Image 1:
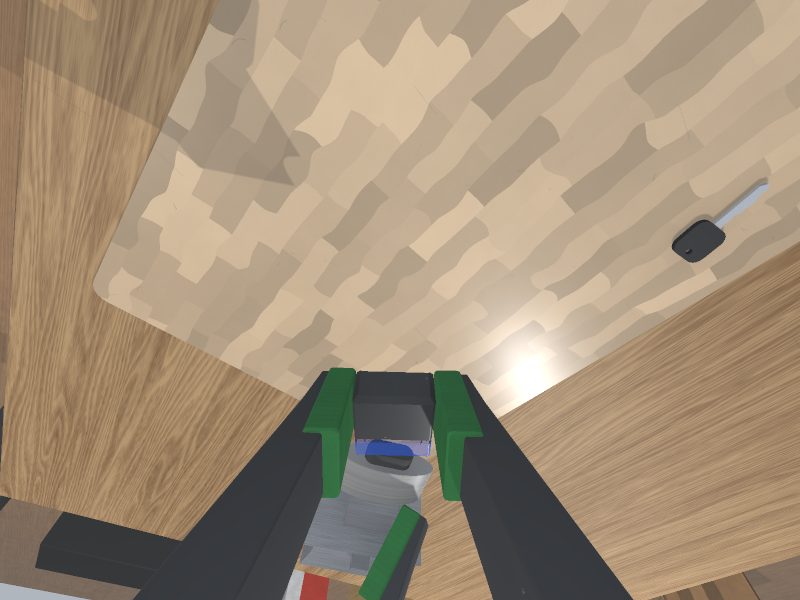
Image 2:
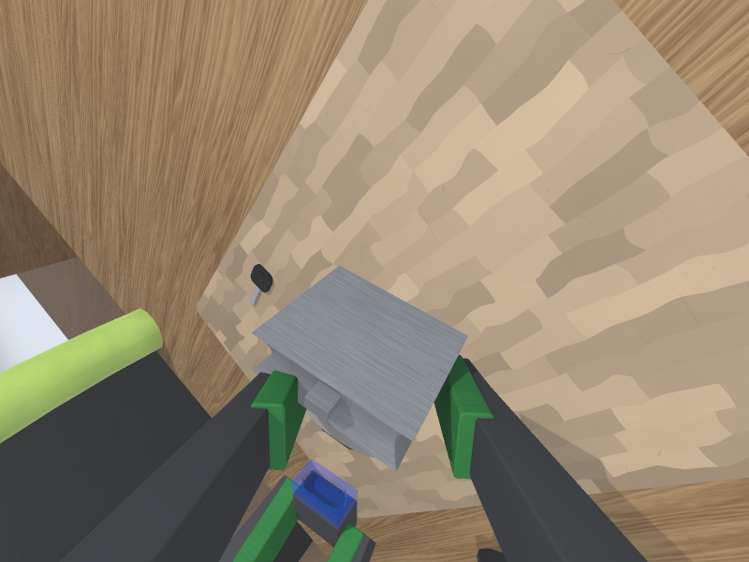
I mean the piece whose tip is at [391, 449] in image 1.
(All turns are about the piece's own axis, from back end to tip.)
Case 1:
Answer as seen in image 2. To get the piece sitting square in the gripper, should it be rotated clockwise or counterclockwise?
counterclockwise
